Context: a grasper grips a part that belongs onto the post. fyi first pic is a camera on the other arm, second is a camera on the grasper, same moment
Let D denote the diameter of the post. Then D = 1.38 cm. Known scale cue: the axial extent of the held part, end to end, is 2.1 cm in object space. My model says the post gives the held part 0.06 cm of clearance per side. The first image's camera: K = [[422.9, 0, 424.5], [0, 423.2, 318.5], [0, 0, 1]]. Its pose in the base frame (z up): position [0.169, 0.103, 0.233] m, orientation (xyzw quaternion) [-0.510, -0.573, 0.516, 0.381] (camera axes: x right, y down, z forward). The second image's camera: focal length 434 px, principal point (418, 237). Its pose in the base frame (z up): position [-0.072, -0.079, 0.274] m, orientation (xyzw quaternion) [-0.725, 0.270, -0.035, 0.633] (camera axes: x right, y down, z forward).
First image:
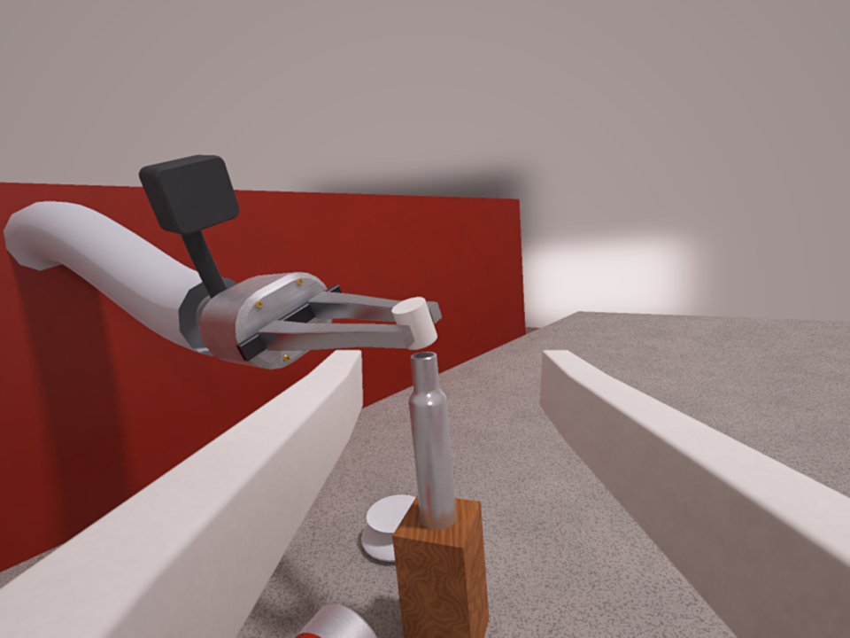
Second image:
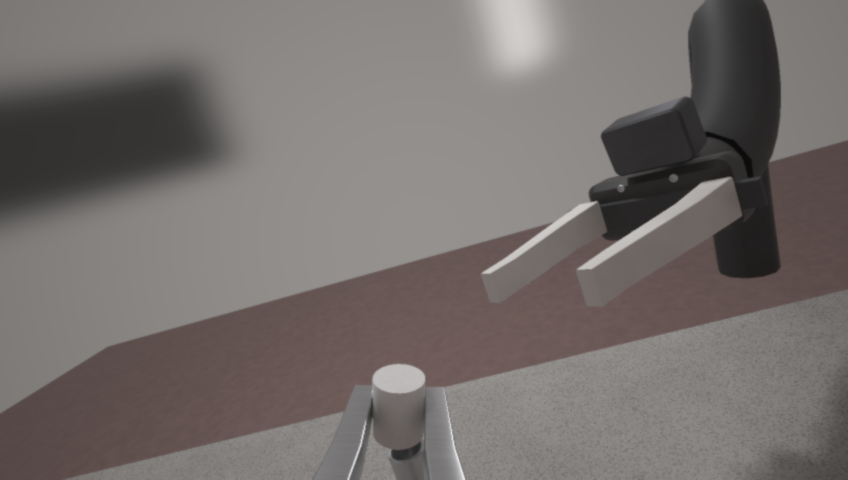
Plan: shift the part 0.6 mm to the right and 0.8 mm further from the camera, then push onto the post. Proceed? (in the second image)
No. Tilt the part's tail end 17.0° to the left and 6.6° further from the camera, pivoting on its bottom. Then make that move, and push it straight on.
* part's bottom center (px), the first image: (421, 341)
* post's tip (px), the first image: (423, 355)
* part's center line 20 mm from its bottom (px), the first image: (409, 307)
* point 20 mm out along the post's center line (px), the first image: (419, 318)
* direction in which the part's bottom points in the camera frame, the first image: [0.30, 0.87, 0.38]
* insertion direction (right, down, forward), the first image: [0.09, 0.98, 0.18]
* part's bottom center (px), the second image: (398, 432)
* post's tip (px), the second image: (406, 448)
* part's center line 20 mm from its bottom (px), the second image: (399, 381)
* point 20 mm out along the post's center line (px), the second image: (388, 399)
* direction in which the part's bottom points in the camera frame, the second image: [-0.02, 0.97, 0.24]
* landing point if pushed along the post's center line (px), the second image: (404, 450)
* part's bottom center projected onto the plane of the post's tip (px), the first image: (422, 354)
